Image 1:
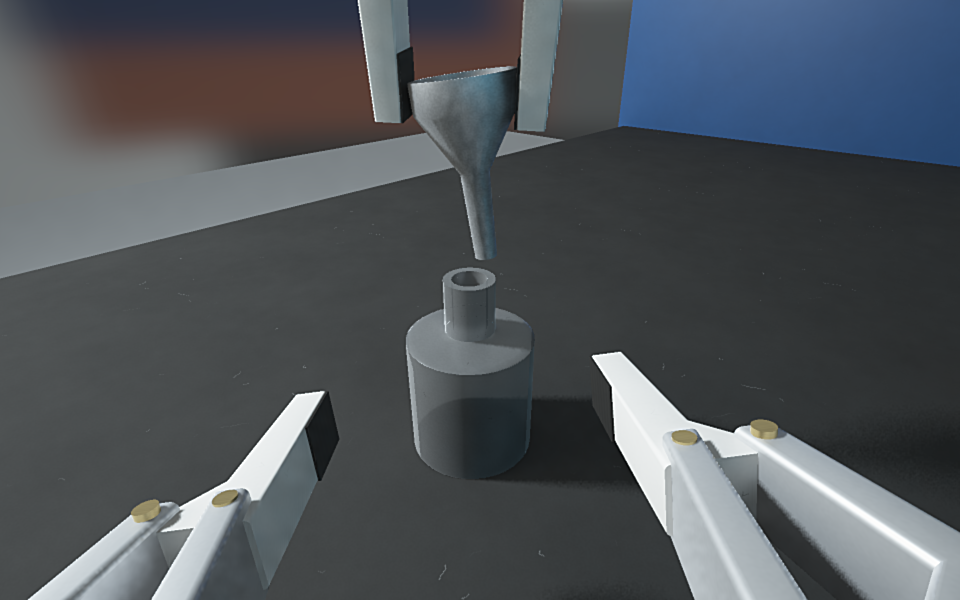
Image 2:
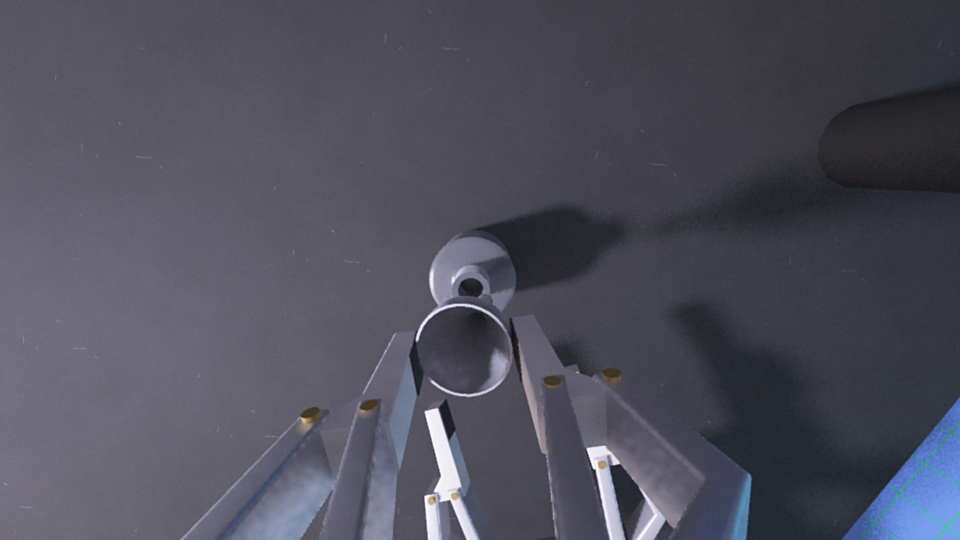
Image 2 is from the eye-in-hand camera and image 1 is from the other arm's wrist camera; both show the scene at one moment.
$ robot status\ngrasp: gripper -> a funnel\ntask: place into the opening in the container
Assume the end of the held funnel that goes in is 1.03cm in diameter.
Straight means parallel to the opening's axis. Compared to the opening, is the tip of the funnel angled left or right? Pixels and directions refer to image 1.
Right.
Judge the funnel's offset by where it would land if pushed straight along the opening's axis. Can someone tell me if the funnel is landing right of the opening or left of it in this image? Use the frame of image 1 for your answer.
It's landing right of it.
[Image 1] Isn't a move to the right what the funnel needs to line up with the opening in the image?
No
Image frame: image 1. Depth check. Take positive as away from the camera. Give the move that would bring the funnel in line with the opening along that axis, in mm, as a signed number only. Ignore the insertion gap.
+5.1
